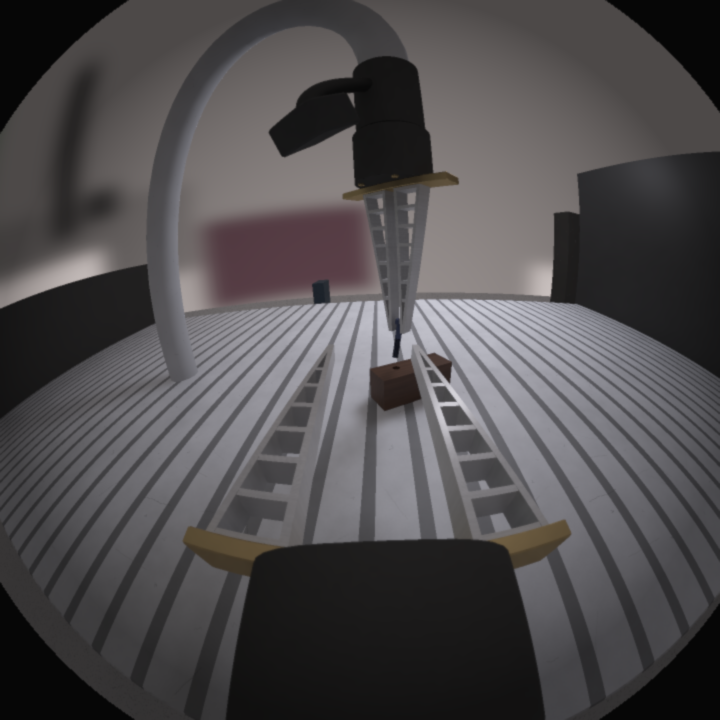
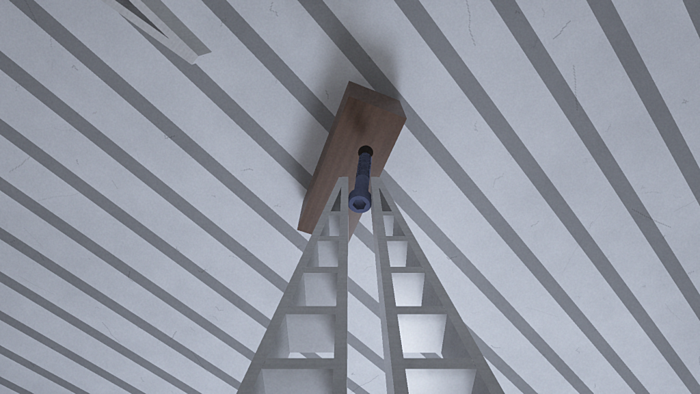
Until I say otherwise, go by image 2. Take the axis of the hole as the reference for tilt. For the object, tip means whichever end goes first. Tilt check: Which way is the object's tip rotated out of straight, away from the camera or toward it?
The tip is rotated 6° toward the camera.
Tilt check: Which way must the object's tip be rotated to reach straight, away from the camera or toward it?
The tip must be rotated 6° away from the camera.
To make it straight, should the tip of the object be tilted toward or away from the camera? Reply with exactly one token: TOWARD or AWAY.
AWAY
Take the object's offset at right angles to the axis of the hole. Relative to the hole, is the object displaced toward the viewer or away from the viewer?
Toward the viewer
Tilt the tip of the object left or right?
Left
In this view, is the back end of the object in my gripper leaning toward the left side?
Yes
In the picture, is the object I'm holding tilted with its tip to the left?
No
